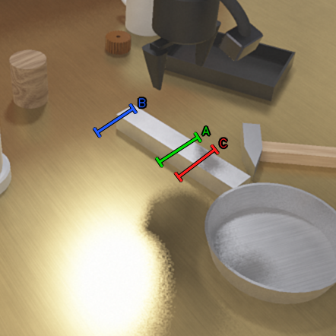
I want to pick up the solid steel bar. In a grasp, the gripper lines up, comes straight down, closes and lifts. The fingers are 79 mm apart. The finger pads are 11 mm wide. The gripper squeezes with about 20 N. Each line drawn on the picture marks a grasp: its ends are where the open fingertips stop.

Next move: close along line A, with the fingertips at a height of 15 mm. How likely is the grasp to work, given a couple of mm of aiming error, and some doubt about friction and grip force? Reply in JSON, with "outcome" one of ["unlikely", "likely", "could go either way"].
{"outcome": "likely"}
